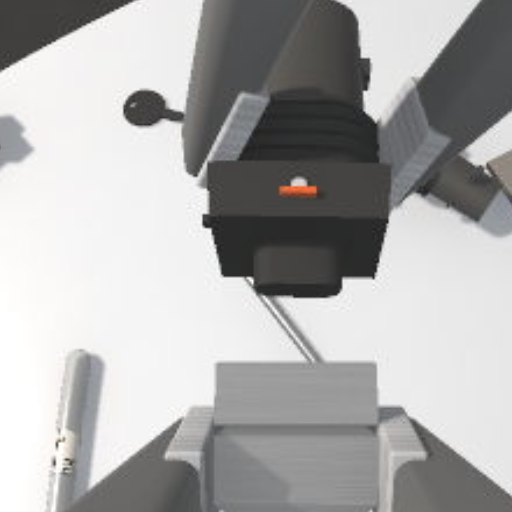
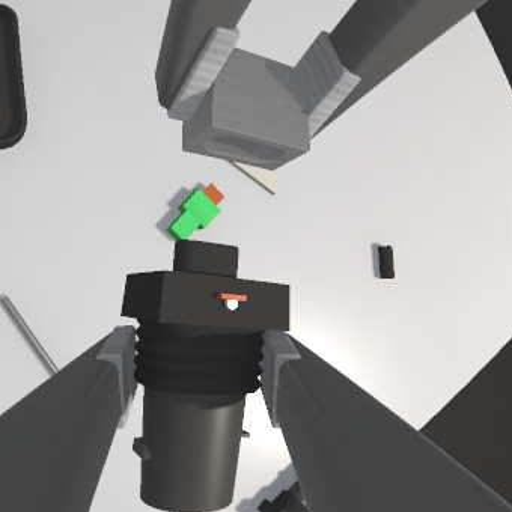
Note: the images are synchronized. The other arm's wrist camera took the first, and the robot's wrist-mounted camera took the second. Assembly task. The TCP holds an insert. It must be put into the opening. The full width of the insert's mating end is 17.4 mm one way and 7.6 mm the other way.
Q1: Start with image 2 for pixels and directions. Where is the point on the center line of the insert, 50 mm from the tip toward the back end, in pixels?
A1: [192, 435]
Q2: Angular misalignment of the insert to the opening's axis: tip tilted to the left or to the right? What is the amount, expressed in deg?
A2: right, 4°
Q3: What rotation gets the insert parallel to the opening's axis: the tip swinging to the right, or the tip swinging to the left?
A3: left
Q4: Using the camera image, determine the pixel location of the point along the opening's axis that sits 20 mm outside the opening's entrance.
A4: [246, 232]
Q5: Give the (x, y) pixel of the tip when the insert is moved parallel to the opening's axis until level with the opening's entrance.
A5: [208, 176]
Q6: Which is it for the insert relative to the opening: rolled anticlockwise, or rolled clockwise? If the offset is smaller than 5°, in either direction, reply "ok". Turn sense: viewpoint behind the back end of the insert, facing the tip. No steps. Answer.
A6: ok
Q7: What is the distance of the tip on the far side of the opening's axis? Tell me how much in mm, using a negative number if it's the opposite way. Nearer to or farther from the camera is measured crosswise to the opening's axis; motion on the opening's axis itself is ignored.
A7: 17.4
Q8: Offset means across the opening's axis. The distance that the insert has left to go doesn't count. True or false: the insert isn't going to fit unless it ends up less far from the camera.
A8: True
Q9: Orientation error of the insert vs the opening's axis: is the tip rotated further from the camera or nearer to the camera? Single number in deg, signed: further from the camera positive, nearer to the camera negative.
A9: -6
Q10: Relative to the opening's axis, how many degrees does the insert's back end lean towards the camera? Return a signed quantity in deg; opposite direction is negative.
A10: -6
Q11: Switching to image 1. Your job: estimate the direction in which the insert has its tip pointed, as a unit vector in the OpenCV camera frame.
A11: [-0.02, 0.98, -0.18]
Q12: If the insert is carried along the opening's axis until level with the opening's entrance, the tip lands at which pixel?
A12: [297, 385]
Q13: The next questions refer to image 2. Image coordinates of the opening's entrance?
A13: [246, 150]
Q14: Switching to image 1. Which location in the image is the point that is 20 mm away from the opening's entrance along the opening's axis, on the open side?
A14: [297, 253]
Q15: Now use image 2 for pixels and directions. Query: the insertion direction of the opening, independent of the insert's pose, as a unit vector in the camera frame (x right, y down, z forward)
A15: [0.02, -1.00, 0.00]
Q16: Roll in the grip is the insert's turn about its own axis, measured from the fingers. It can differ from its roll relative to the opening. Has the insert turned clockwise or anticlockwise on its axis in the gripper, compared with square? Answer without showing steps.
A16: clockwise
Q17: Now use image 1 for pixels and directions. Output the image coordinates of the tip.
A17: [297, 290]
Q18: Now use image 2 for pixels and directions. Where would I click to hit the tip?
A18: [207, 244]
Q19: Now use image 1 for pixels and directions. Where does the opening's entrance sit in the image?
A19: [297, 369]
